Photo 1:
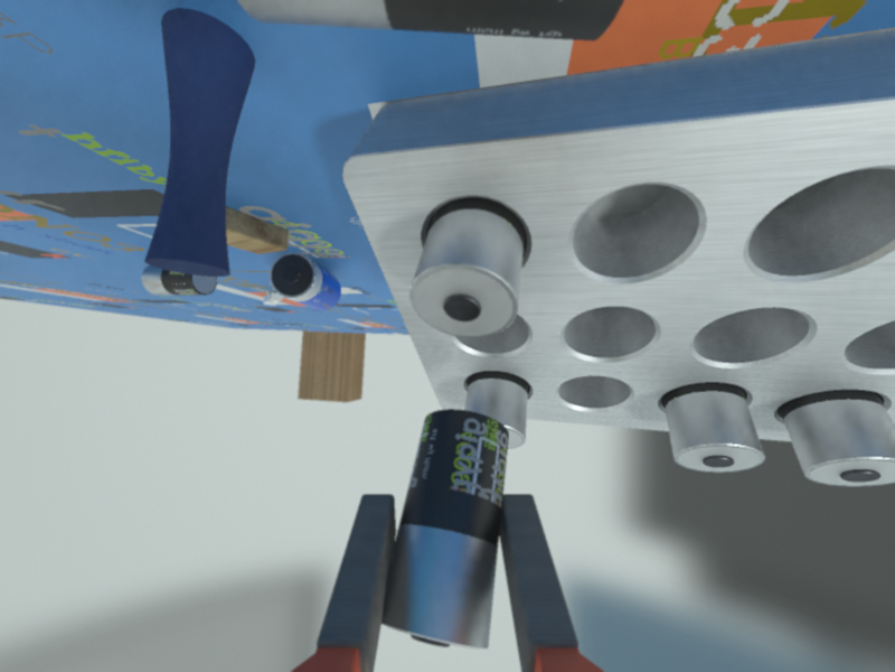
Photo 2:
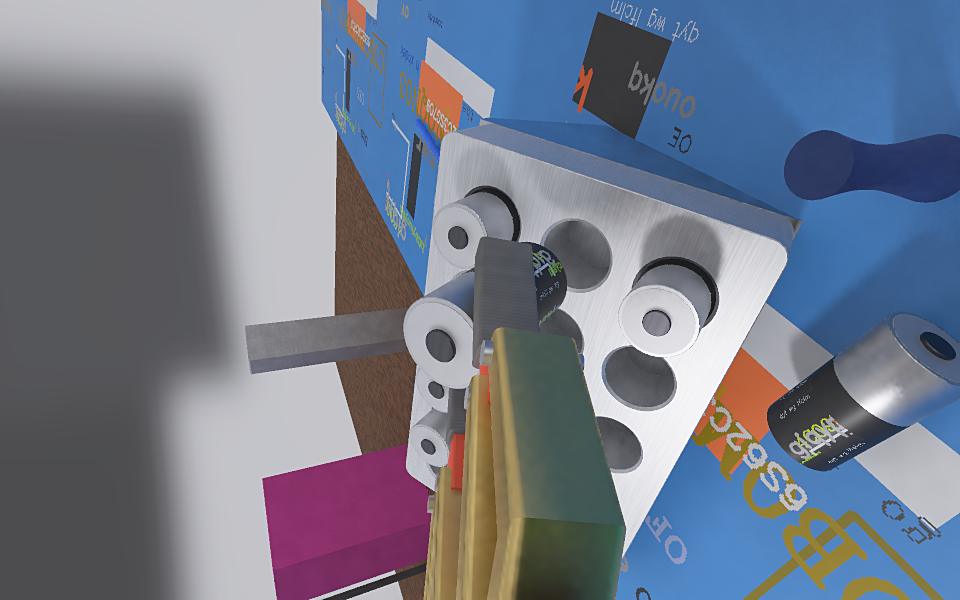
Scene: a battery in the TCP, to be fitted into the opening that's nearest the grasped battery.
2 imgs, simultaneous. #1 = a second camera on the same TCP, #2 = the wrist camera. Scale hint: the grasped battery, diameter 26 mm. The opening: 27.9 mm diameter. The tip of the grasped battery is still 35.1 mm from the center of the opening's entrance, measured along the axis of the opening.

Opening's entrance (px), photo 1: x=489, y=333
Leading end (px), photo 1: x=466, y=427
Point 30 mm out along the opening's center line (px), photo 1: x=478, y=410
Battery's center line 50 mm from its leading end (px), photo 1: x=431, y=635
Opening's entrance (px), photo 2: x=574, y=256
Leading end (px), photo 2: x=531, y=279
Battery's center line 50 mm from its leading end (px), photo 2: x=442, y=344
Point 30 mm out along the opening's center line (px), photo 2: x=540, y=284
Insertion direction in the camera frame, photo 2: [0.52, -0.40, 0.76]
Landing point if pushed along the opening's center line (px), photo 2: x=572, y=247
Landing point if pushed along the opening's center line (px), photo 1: x=480, y=336
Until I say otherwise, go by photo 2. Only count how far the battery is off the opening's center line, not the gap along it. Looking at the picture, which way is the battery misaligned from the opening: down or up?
Up
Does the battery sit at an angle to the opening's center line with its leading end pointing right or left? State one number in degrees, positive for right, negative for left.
0
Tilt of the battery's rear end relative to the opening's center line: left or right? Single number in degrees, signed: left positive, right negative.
0
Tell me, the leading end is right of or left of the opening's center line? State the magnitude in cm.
Left, 0.10 cm
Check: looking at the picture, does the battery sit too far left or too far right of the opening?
Too far left
